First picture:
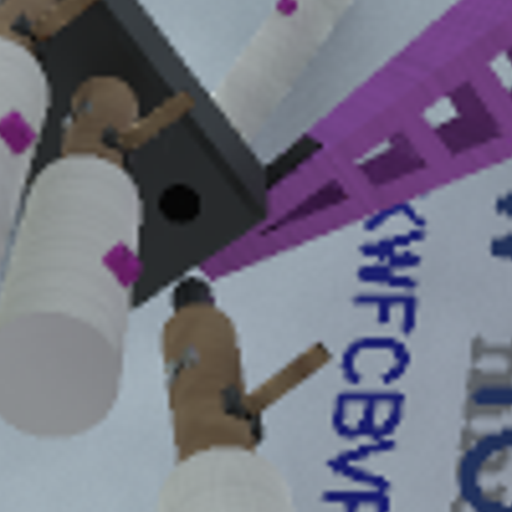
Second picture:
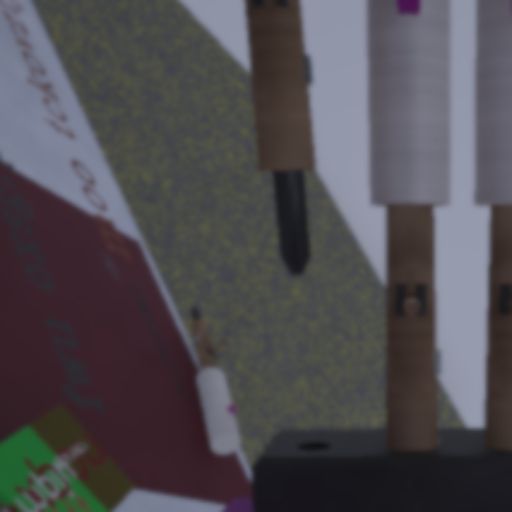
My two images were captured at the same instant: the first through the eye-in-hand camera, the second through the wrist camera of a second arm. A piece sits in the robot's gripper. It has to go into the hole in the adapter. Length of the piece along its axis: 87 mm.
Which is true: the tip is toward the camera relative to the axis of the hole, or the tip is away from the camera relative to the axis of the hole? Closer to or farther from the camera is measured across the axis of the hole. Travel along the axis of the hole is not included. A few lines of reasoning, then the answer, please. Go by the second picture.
The second picture: tip at [297, 274], hole at [314, 446]
The first picture: tip at [191, 287], hole at [179, 204]
Let g be the gap along the axis, d the offset away from the second picture's camera, and s the offset to the right in the second picture
s ≈ -1.5 mm
In the second picture it looks 24.0 mm out along the axis: 0.97 g + 0.23 d = 24.0
In the first picture it looks 1.7 mm across the axis (right is positive): -0.68 d - 0.74 s = 1.7
Solving: g = 24.9 mm, d = -0.9 mm
So: toward

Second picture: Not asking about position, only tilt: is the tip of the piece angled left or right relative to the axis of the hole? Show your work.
Tip at [297, 274]
30 mm back along its center line: [276, 38]
If it were straight, that would be at [288, 41]
The difference has a component of 12.0 px left
At about 7.81 px/mm, that's 12.0 / 7.81 = 1.5 mm
Its tail end leans asin(1.5 / 30) = 3° that way, so its tip points right
So: right

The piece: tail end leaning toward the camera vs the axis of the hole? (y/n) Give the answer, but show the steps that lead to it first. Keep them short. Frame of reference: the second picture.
Tip at [297, 274]
30 mm back along its center line: [276, 38]
If it were straight, that would be at [288, 41]
The difference has a component of 3.0 px toward the camera
At about 1.89 px/mm, that's 3.0 / 1.89 = 1.6 mm
Its tail end leans asin(1.6 / 30) = 3° that way, so its tip points away from the camera
So: yes
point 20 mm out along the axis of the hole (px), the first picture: [176, 266]
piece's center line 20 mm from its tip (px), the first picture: [202, 365]
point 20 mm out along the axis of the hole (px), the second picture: [309, 309]
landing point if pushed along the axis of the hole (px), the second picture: [304, 448]
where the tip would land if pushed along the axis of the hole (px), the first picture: [194, 207]
